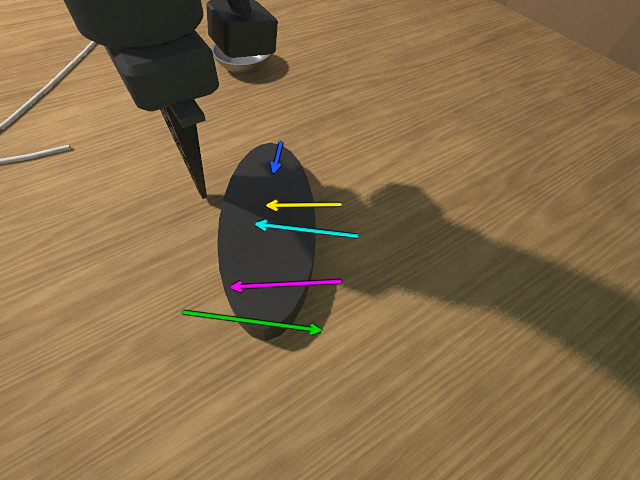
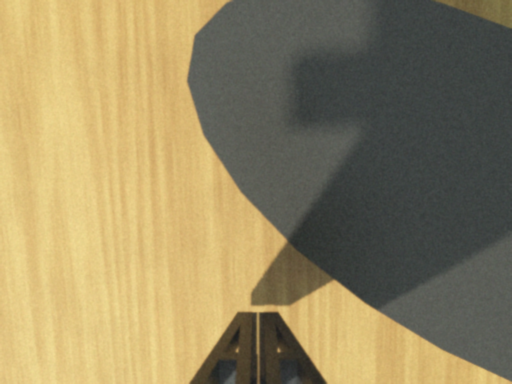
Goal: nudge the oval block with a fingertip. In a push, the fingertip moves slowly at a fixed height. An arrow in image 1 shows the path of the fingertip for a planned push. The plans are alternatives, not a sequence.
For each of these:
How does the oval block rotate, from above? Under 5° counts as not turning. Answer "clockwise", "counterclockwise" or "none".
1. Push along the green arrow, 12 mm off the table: counterclockwise
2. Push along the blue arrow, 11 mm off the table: none
